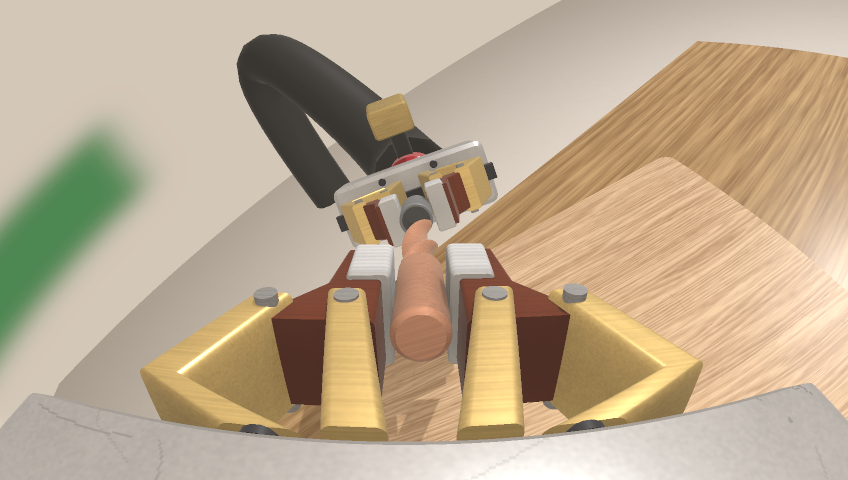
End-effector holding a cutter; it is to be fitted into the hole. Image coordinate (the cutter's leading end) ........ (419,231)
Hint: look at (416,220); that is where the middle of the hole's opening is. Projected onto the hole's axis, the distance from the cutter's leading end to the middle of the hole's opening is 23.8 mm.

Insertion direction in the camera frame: [-0.01, -0.25, 0.97]
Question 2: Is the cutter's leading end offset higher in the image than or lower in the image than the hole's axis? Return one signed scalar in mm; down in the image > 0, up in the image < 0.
-0.5
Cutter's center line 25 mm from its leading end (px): (420,249)
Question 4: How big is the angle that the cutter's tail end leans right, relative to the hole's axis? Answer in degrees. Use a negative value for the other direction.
0
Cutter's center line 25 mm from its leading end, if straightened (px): (420,249)
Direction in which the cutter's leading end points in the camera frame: [-0.01, -0.25, 0.97]
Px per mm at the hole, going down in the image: 2.2
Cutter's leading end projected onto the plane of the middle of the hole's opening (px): (419,219)
